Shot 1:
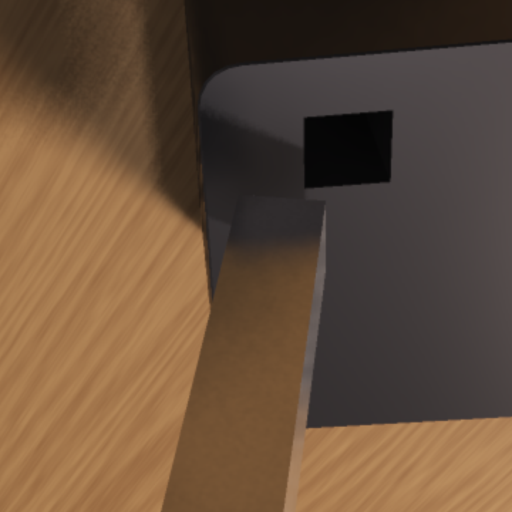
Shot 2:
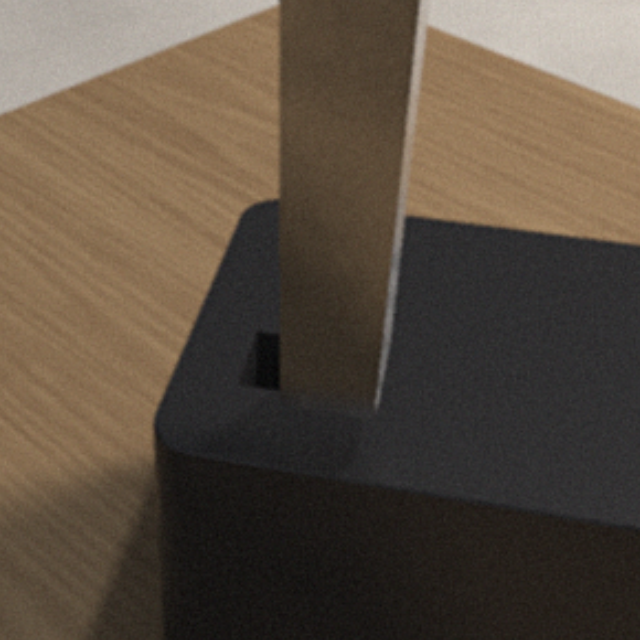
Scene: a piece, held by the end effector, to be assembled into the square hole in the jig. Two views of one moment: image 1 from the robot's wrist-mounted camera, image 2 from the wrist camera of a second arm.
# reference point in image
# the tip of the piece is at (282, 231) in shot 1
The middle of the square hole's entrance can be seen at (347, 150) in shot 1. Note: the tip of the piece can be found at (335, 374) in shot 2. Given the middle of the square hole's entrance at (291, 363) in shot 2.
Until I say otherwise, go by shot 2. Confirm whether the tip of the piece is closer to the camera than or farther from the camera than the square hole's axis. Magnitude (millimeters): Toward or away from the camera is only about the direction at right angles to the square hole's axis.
closer, 10.9 mm

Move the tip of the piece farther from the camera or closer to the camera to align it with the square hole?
farther

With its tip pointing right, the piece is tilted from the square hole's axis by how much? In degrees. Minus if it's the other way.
1

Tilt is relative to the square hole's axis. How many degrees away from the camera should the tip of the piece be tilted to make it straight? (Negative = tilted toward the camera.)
-14°

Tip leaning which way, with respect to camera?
Away from the camera.

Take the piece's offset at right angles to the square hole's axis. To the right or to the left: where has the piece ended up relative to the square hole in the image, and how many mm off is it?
To the right, 5.7 mm

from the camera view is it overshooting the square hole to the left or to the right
to the right

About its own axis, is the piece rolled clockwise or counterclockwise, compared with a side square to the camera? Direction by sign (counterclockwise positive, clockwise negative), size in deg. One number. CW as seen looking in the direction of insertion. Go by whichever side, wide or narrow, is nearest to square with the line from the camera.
-8
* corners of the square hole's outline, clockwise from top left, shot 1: (303, 117), (393, 109), (390, 182), (304, 188)
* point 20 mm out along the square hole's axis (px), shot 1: (377, 242)
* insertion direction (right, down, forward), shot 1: [0.03, -0.52, 0.86]
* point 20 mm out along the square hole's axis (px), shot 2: (297, 237)
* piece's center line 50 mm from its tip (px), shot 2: (355, 36)
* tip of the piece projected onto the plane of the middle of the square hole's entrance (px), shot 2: (331, 420)
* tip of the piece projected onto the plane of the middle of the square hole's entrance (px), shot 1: (275, 198)
